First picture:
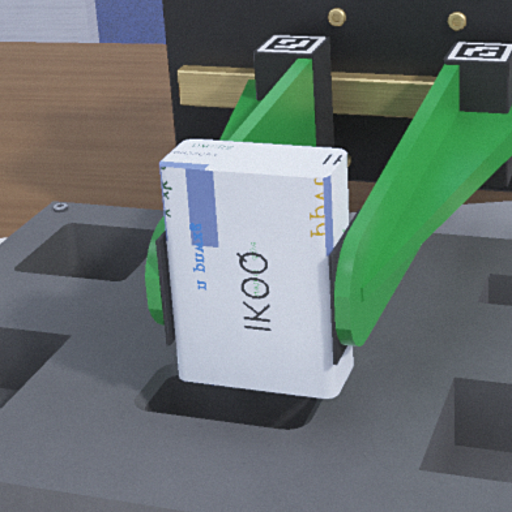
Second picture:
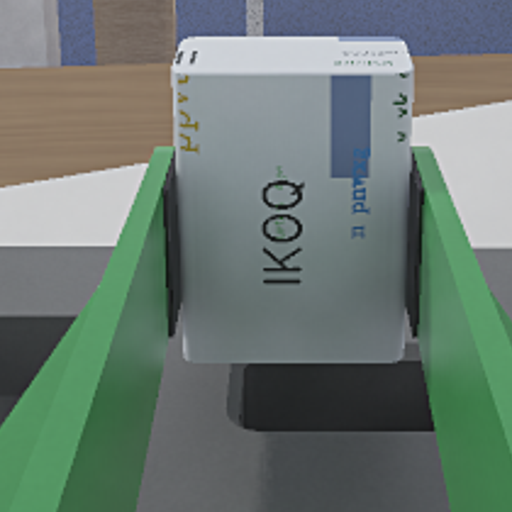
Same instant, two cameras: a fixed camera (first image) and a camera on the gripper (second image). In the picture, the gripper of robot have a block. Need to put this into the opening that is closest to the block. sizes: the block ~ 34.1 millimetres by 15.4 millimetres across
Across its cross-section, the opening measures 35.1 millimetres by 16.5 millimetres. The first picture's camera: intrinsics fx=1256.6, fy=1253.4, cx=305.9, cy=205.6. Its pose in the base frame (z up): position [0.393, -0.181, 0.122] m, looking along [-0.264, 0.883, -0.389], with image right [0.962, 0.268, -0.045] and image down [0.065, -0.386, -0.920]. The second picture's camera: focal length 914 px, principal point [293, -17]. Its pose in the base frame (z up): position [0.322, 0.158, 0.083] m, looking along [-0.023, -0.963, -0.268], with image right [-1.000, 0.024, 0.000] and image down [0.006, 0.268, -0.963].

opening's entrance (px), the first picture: [231, 394]
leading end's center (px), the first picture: [266, 371]
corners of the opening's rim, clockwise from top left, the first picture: [169, 366], [321, 384], [298, 425], [139, 404]
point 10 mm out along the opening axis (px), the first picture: [227, 353]
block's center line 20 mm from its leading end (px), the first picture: [261, 284]
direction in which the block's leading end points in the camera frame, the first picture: [0.04, 0.92, 0.39]
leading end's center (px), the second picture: [293, 331]
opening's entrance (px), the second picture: [350, 383]
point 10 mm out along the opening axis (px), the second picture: [351, 330]
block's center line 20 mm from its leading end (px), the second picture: [293, 220]
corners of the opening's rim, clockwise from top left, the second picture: [244, 349], [452, 350], [469, 421], [237, 421]
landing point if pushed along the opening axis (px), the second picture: [293, 374]
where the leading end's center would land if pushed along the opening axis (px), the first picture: [268, 405]
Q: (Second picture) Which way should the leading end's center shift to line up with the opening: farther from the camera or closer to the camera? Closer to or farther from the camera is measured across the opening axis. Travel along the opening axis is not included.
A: closer
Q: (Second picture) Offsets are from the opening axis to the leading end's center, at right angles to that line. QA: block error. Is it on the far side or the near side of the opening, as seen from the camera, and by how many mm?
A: Far side, 1.8 mm
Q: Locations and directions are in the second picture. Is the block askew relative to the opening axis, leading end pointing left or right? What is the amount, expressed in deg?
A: 0.2 deg right
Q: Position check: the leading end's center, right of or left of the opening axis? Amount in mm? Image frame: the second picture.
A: 9.2 mm left
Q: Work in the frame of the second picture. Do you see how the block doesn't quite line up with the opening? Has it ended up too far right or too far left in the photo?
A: It's ended up too far left.
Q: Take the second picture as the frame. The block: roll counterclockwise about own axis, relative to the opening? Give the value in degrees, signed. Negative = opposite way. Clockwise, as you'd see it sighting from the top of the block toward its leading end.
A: 0.3
